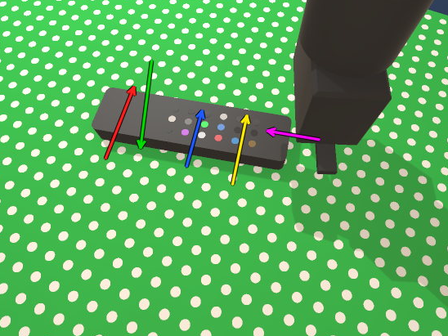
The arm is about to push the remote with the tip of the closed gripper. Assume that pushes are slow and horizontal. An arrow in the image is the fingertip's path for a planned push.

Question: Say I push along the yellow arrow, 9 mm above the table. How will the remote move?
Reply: It slides, and turns counterclockwise by about 30° (seen from above).
